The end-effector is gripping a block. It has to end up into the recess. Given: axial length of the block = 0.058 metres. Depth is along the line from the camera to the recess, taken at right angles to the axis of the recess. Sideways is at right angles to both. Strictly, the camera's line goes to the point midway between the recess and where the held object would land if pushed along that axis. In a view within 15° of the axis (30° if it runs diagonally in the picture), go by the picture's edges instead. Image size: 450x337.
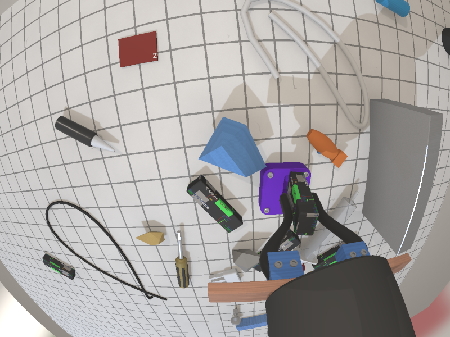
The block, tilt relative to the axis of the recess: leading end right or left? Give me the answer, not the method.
right
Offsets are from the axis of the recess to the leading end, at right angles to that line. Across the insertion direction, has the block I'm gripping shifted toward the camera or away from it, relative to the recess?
It has shifted toward the camera.
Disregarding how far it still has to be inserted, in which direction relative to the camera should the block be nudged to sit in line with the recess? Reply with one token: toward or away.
away
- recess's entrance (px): (291, 185)
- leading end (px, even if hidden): (295, 180)
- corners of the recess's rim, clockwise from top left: (284, 175), (300, 174), (297, 194), (282, 194)
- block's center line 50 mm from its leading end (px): (305, 217)
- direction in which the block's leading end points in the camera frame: [0.19, -0.40, 0.90]
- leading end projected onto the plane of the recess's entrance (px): (294, 179)
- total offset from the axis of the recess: 5.6 mm
